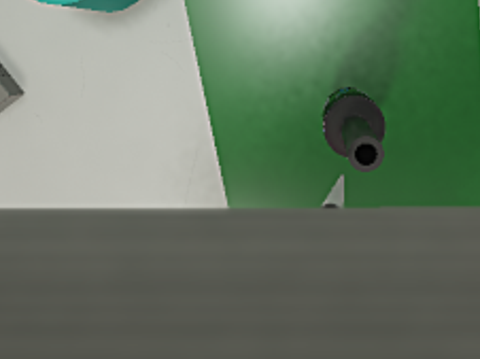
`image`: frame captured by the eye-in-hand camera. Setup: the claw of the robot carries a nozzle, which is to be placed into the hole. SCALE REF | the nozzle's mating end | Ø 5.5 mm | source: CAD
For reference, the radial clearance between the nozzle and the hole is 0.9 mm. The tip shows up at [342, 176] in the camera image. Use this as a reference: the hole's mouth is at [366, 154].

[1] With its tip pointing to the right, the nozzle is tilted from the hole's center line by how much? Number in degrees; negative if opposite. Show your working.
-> Tip at [342, 176]
30 mm back along its center line: [336, 194]
If it were straight, that would be at [347, 201]
The difference has a component of 10.5 px to the left
At about 3.94 px/mm, that's 10.5 / 3.94 = 2.7 mm
Its back end leans asin(2.7 / 30) = 5° that way, so its tip points to the right
Final answer: 5
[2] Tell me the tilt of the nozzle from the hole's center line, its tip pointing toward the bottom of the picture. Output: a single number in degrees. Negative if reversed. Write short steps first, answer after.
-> Tip at [342, 176]
30 mm back along its center line: [336, 194]
If it were straight, that would be at [347, 201]
The difference has a component of 6.3 px toward the top of the picture
At about 3.82 px/mm, that's 6.3 / 3.82 = 1.6 mm
Its back end leans asin(1.6 / 30) = 3° that way, so its tip points toward the bottom of the picture
Final answer: 3
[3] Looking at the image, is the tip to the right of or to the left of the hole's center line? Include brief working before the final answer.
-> Tip at [342, 176], hole at [366, 154]
Gap along the axis ≈ 9.1 mm
Pushed straight in, it lands at [341, 170]
Its miss has a component of 24.4 px to the left
Scale that way ≈ 3.18 px/mm
Offset = 24.4 / 3.18 = 7.7 mm
Final answer: Left
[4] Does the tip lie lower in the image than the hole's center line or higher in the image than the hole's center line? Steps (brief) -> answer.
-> Tip at [342, 176], hole at [366, 154]
Gap along the axis ≈ 9.1 mm
Pushed straight in, it lands at [341, 170]
Its miss has a component of 16.2 px toward the bottom of the picture
Scale that way ≈ 3.13 px/mm
Offset = 16.2 / 3.13 = 5.2 mm
Final answer: Lower
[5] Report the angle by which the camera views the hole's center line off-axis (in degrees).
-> 11
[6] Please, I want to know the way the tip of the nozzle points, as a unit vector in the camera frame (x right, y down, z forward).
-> [0.10, -0.21, 0.97]
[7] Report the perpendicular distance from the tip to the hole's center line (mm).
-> 9.2
